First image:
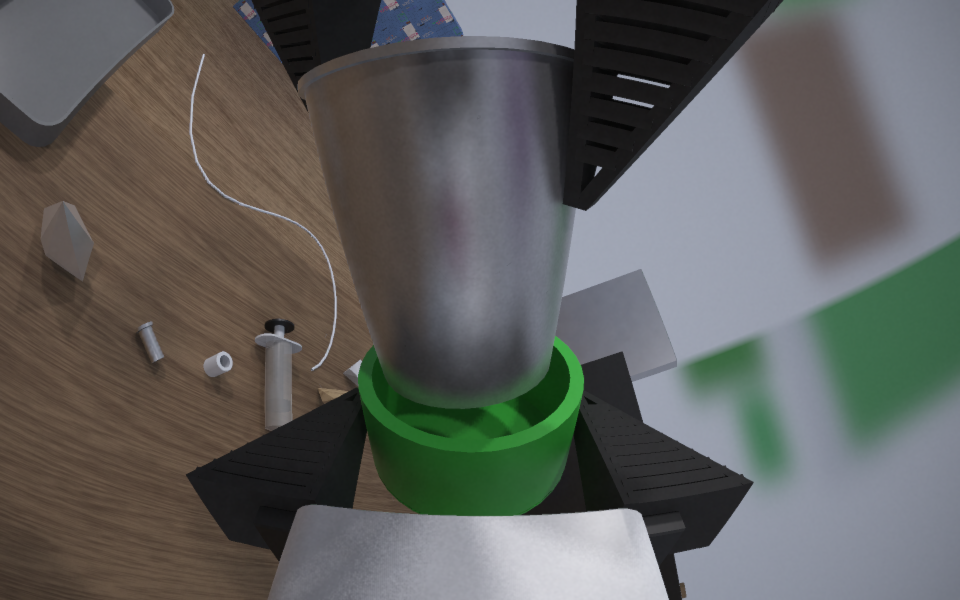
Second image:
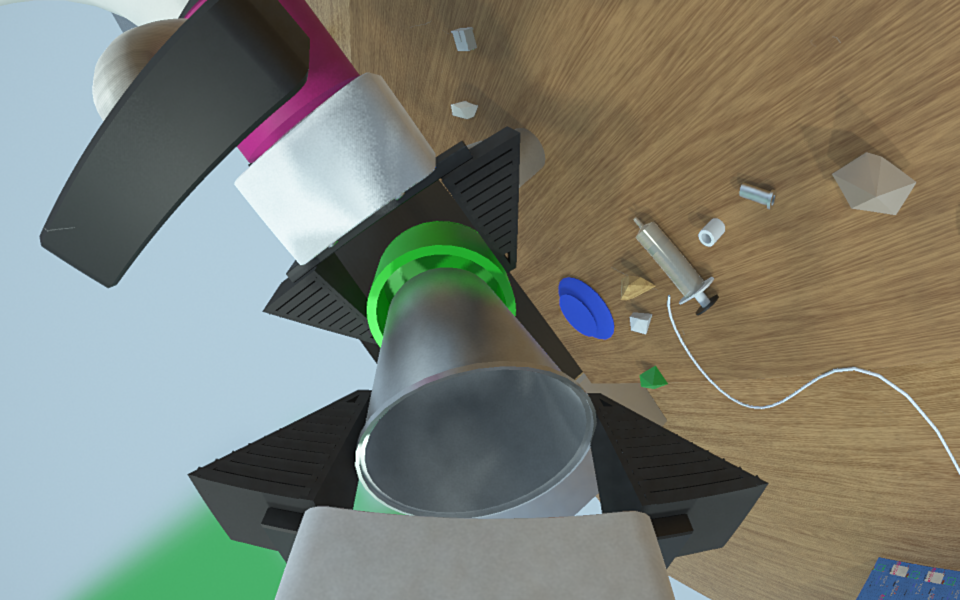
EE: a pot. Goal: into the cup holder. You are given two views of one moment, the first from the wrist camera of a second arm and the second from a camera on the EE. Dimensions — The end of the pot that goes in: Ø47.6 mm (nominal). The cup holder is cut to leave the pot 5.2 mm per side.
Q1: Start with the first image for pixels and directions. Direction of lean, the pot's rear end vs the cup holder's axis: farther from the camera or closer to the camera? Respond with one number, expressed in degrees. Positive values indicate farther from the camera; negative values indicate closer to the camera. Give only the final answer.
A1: 6
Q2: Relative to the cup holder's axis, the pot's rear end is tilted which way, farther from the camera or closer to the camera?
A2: farther
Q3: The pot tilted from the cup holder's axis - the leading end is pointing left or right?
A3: right
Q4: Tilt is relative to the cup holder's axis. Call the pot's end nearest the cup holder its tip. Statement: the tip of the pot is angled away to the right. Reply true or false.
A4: true
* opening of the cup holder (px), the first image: [471, 367]
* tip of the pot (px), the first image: [466, 359]
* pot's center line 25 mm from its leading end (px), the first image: [460, 276]
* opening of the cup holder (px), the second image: [441, 315]
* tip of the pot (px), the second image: [443, 317]
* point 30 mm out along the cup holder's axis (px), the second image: [442, 355]
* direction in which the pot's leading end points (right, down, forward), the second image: [-0.21, -0.51, 0.84]
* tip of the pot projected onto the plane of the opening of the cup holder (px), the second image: [443, 313]
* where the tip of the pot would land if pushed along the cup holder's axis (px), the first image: [466, 368]
